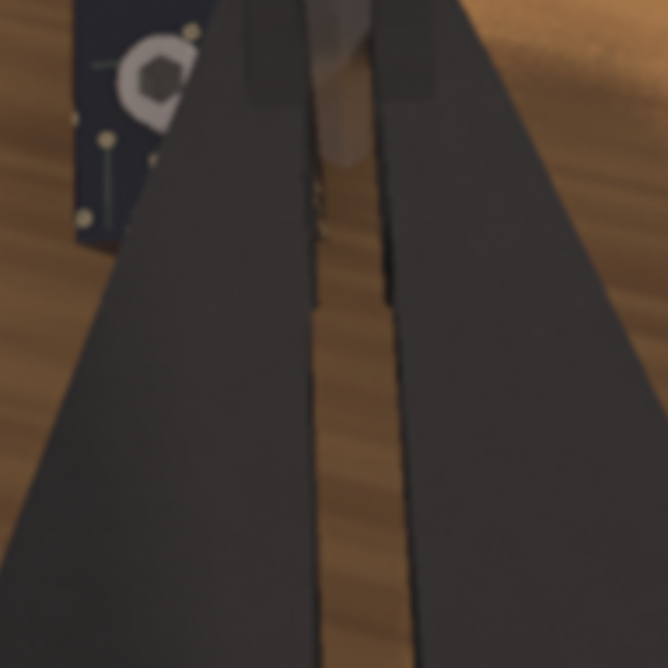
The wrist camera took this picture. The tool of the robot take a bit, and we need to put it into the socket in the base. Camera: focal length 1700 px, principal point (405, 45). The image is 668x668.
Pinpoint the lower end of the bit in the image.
(344, 143)

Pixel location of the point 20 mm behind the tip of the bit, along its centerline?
(341, 91)

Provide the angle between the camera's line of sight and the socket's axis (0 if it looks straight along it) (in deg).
19

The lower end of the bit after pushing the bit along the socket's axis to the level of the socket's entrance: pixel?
(368, 167)

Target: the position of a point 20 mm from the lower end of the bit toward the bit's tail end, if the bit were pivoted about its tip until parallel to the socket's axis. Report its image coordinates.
(310, 109)

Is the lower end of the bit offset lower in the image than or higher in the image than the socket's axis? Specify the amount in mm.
11.3 mm lower

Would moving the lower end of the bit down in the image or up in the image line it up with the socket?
Up

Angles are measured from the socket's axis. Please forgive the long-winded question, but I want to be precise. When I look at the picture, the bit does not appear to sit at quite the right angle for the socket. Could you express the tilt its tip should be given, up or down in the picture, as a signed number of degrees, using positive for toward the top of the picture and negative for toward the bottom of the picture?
+5°

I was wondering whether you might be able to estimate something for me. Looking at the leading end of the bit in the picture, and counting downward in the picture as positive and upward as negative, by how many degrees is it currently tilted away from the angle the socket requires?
+5°

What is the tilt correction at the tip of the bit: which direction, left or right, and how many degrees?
Right, 8°
